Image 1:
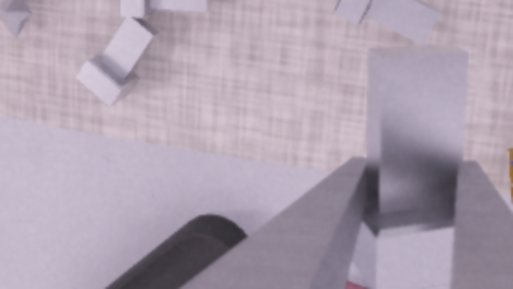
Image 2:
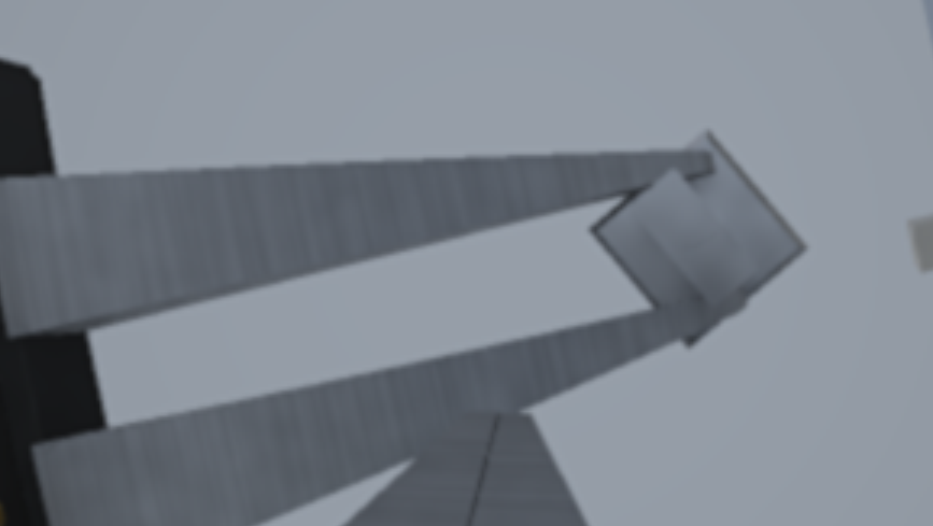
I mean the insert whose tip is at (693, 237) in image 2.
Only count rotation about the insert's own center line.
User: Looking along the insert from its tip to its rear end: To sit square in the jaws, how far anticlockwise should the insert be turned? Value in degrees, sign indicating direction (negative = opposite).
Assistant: -27
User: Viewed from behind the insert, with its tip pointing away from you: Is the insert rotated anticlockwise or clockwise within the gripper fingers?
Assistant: Clockwise
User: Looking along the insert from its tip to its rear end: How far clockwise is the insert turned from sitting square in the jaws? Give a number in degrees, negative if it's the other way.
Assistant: -27
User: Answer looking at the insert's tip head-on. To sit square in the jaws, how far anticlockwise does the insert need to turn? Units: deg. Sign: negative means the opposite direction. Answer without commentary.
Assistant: -27
